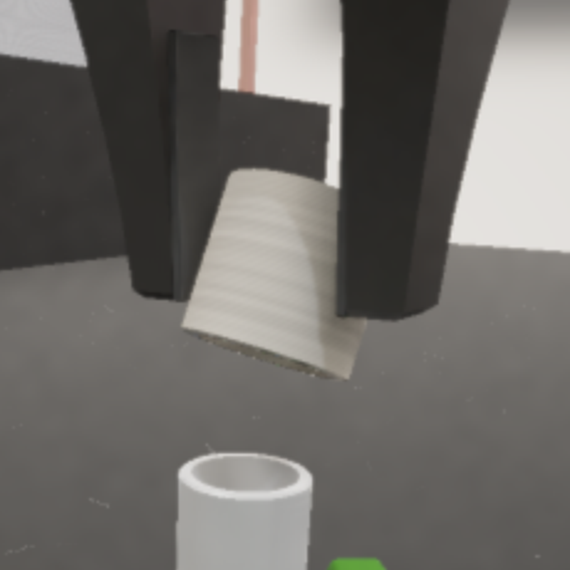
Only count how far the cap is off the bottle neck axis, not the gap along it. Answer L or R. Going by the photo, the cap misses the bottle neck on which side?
R

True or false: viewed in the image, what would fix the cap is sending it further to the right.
False

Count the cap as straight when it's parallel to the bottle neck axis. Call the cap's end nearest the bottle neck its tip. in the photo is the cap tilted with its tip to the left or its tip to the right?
left

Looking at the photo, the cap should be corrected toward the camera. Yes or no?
Yes

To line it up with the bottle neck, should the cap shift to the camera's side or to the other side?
the camera's side

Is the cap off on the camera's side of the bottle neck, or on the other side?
the other side

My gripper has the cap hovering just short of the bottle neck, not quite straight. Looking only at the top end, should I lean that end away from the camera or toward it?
Toward the camera.
